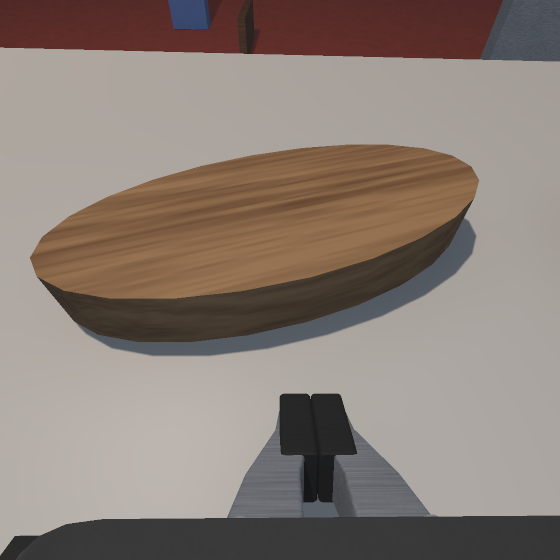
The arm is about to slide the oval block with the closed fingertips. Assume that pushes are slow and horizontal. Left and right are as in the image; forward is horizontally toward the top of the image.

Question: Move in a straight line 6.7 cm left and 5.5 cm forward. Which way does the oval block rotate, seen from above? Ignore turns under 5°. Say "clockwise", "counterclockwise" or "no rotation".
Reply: clockwise
